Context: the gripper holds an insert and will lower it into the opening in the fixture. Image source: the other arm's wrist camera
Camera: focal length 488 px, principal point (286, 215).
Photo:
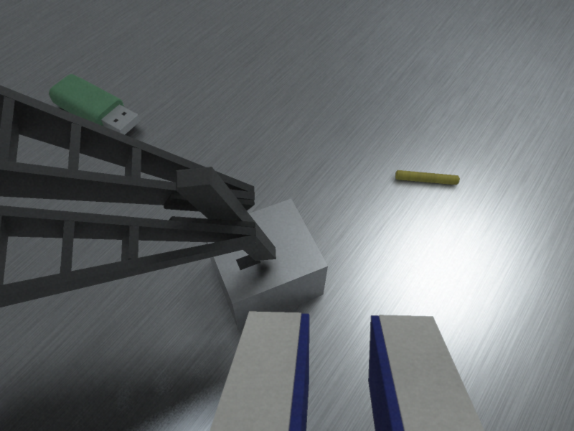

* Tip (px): (265, 254)
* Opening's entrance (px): (248, 261)
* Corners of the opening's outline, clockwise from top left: (235, 259), (256, 252), (260, 262), (240, 270)
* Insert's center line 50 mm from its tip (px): (227, 213)
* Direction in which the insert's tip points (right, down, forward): [0.14, 0.27, 0.95]
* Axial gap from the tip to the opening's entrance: 3.6 mm
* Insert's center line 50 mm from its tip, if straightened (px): (259, 155)
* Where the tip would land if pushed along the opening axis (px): (266, 259)

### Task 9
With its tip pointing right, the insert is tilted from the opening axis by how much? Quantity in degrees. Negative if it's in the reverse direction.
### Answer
10

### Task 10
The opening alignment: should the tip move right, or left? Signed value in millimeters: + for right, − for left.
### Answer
-6.0

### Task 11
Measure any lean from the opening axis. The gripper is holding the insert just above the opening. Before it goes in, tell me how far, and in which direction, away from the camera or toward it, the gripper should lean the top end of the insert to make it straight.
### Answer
17 degrees, away from the camera

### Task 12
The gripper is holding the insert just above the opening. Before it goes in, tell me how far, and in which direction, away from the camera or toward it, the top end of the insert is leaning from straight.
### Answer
17 degrees, toward the camera

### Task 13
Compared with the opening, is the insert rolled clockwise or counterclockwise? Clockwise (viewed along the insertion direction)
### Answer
Clockwise

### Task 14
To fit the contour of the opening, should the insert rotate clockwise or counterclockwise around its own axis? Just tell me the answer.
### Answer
Counterclockwise
